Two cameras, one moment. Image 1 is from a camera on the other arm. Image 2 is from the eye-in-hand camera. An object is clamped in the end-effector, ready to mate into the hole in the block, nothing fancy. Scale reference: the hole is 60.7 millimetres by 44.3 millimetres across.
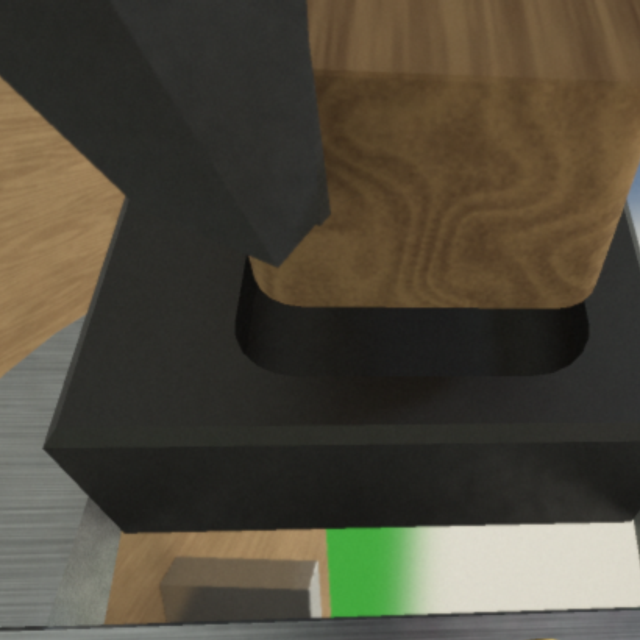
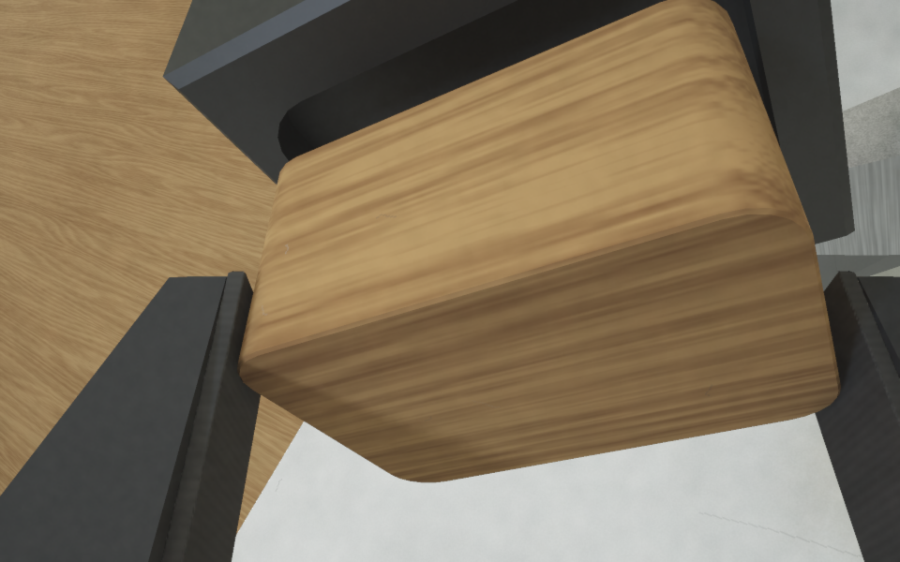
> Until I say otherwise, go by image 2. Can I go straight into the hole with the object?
Yes. It's lined up and straight, so slide it straight in.
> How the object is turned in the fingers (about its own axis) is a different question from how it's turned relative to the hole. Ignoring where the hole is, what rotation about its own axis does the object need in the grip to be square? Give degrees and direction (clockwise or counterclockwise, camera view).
28.2° clockwise
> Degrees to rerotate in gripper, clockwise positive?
+28.2°
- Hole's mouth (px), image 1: [413, 200]
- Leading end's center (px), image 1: [424, 148]
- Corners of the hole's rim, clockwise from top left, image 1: [277, 72], [540, 81], [599, 375], [225, 376]
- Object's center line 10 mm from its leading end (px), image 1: [427, 78]
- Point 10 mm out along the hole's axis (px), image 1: [414, 141]
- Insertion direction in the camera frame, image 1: [-0.07, 0.55, 0.83]
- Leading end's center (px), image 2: [528, 196]
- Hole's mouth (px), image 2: [531, 154]
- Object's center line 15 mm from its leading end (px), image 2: [535, 291]
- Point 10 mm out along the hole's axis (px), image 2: [535, 208]
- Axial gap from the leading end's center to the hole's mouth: 8.8 mm
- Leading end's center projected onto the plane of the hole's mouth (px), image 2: [524, 148]
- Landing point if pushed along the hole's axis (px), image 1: [423, 198]
